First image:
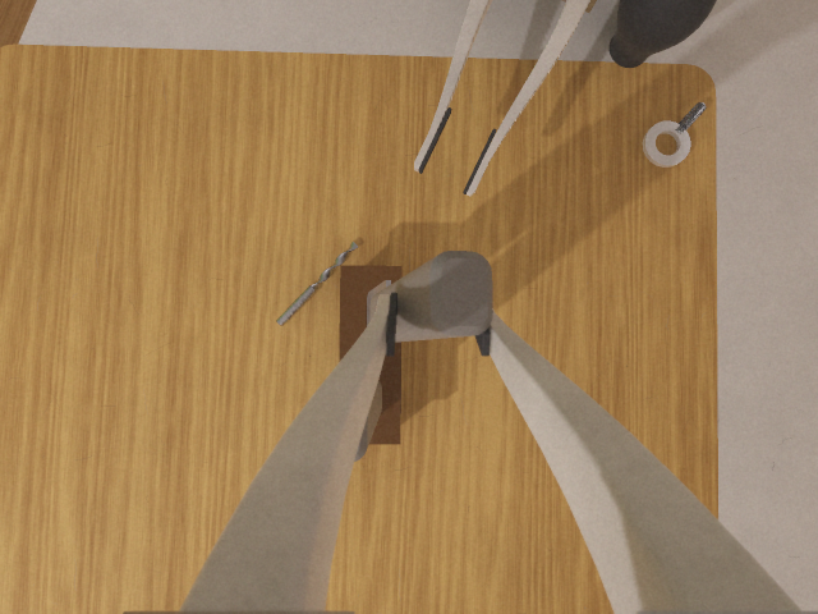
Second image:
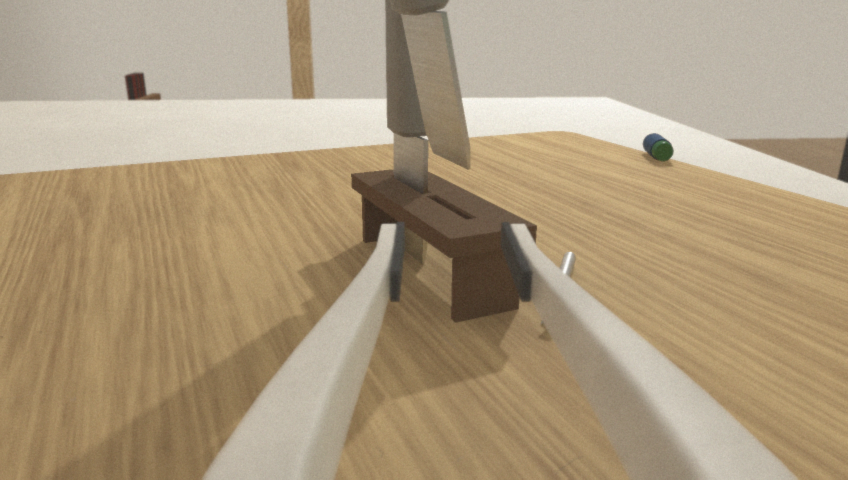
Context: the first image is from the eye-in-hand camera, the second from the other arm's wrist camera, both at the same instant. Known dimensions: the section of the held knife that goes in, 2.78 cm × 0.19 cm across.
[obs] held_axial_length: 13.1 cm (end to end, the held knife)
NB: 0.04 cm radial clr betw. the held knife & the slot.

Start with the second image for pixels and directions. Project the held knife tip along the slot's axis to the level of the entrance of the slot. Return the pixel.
(449, 206)

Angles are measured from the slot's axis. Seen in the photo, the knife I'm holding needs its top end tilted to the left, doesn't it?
No

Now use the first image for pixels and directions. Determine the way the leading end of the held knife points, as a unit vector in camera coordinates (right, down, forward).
[-0.23, 0.08, 0.97]

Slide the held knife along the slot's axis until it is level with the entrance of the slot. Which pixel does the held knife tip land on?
(370, 324)

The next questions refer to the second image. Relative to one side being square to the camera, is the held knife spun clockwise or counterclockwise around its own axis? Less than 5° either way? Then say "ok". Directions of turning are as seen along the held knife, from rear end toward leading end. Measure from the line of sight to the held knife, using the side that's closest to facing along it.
counterclockwise

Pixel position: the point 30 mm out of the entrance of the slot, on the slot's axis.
(452, 117)

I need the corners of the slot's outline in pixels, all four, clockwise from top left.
(428, 196), (435, 195), (474, 217), (467, 218)

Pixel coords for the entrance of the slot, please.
(450, 206)

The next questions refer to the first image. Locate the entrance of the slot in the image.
(370, 324)

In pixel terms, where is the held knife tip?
(368, 324)

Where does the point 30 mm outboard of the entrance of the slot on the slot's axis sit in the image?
(365, 323)

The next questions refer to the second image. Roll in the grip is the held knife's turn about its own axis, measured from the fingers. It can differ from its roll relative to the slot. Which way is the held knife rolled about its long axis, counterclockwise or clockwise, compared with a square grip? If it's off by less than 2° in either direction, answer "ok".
ok

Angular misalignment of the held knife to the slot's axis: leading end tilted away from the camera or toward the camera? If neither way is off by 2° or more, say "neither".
away

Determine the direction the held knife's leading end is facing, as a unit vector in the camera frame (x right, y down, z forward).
[0.20, 0.87, 0.44]

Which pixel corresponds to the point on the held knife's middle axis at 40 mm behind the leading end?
(427, 38)

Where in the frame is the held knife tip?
(450, 160)
